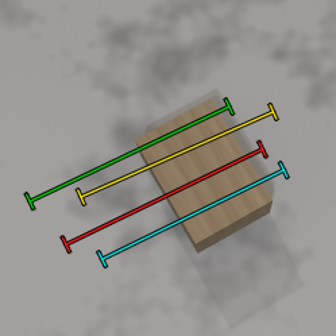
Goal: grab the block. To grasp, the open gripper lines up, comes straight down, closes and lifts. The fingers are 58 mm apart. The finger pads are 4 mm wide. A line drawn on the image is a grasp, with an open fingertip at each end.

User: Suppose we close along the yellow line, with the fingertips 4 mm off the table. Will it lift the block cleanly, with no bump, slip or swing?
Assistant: Yes
